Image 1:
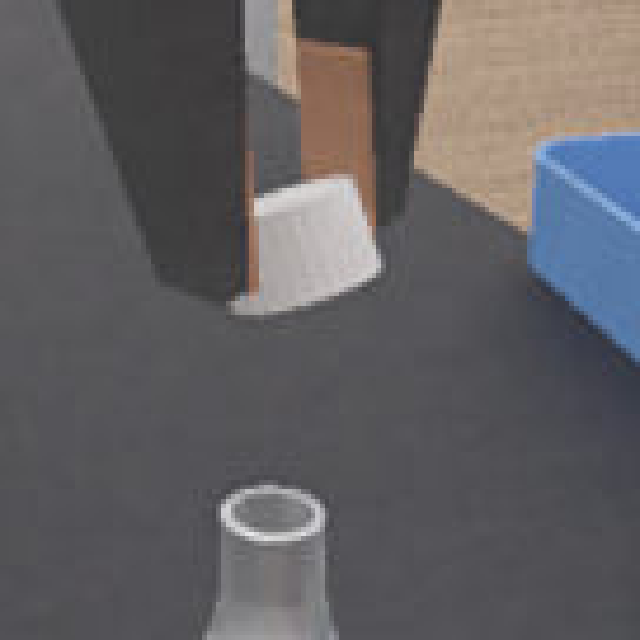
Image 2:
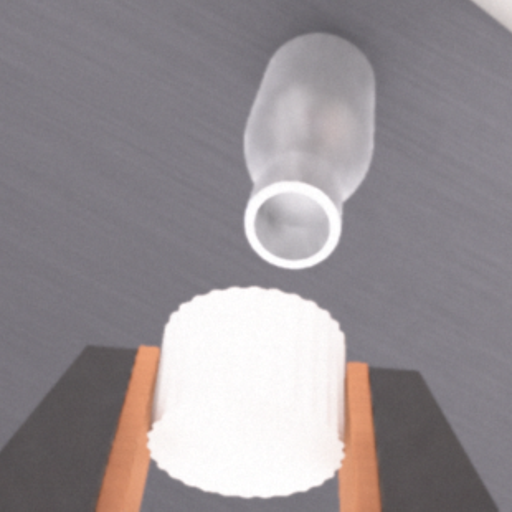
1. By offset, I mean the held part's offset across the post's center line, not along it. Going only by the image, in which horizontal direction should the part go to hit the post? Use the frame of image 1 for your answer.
Leftward
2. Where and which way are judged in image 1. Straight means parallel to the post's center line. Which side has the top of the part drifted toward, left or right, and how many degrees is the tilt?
Left, 19°
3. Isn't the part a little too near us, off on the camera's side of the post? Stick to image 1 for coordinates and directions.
Yes
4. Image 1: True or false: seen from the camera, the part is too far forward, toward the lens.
True
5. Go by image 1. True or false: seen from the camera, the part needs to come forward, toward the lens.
False
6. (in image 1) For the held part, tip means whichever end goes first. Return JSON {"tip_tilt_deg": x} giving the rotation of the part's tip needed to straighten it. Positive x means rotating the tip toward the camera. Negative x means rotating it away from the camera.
{"tip_tilt_deg": -11}
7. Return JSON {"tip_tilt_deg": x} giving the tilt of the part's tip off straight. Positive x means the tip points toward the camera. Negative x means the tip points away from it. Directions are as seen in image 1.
{"tip_tilt_deg": 11}
